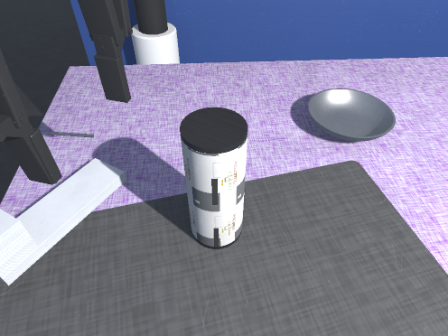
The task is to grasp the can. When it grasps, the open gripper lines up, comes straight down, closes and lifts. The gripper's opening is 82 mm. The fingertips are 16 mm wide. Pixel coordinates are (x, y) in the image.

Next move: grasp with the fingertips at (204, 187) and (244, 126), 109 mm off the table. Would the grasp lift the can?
Yes.
